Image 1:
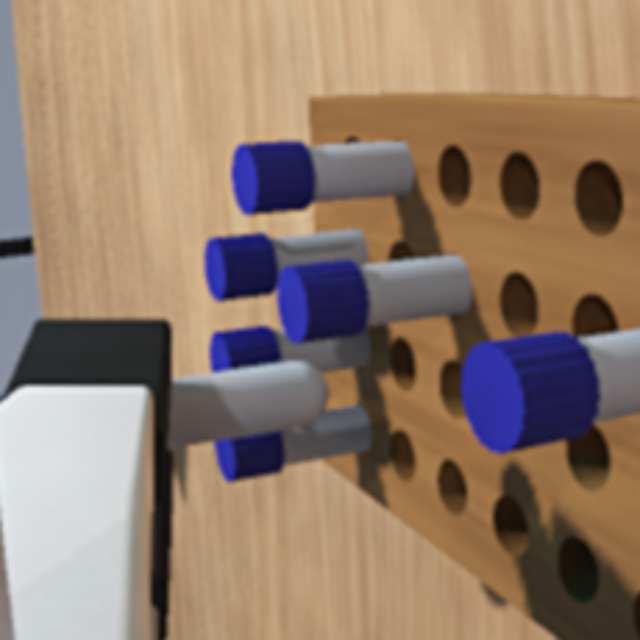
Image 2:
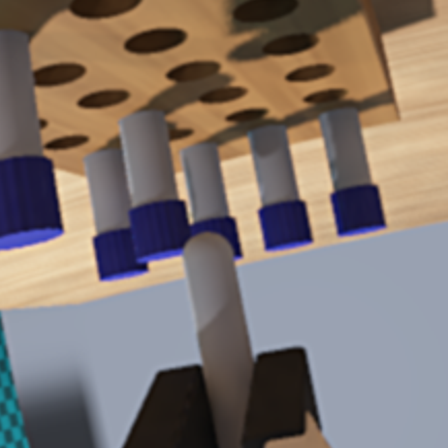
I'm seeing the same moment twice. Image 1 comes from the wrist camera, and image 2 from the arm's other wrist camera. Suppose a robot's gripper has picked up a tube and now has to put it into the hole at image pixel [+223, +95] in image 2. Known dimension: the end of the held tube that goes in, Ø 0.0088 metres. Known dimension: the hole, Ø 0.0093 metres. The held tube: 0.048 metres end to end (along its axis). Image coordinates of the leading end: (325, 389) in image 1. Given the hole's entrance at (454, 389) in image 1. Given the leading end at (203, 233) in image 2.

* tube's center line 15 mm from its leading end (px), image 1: (221, 406)
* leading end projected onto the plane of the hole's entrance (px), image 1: (483, 364)
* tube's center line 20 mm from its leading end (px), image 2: (225, 348)
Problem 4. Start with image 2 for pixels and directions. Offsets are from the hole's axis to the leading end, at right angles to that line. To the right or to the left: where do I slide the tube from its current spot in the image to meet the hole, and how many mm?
To the right, 7.9 mm
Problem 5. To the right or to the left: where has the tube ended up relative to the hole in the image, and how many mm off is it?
To the left, 7.9 mm
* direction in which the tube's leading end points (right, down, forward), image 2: [-0.19, -0.98, -0.09]
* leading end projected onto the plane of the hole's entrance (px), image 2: (177, 93)
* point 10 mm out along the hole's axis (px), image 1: (398, 399)
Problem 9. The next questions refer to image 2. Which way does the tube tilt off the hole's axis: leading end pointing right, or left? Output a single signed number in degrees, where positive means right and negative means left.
0
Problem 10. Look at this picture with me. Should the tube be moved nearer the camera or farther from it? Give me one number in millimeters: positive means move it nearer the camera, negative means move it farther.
-5.9 mm
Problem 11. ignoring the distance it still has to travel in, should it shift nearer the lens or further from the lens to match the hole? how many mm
further from the lens, 5.9 mm
